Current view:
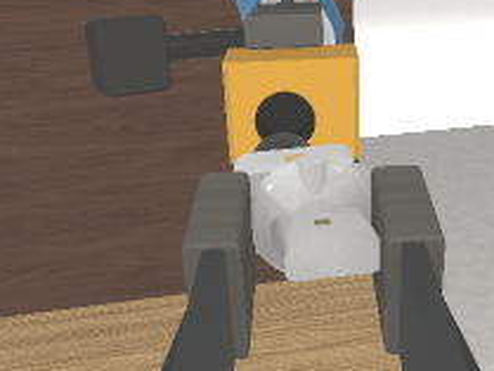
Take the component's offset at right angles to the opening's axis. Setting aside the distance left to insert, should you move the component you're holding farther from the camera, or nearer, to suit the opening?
Farther

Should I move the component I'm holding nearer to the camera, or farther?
I should move it farther.

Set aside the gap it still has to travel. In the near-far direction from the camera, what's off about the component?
It's too near the camera.

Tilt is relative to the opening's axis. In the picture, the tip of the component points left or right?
left

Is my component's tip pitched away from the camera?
Yes.
